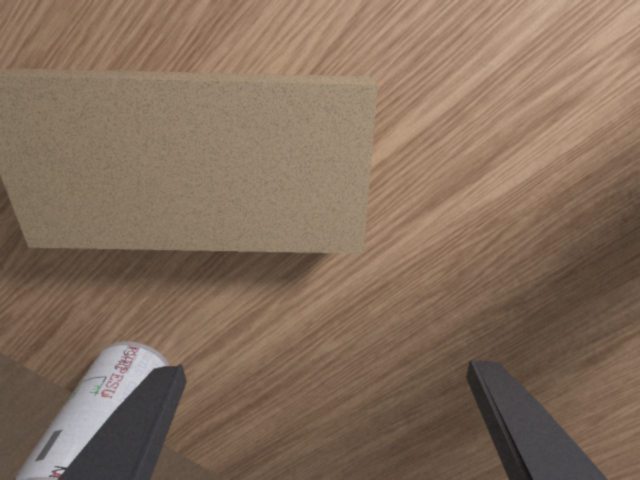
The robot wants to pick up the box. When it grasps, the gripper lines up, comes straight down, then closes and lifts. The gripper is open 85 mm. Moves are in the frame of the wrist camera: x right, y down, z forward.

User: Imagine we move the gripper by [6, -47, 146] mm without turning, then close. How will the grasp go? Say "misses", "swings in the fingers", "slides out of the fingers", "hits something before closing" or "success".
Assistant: hits something before closing

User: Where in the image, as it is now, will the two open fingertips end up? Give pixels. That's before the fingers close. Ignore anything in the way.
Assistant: [268, 229] and [394, 227]

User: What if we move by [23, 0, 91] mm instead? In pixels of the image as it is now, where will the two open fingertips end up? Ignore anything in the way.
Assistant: [287, 314] and [446, 312]

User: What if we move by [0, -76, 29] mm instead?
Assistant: [211, 143] and [438, 138]
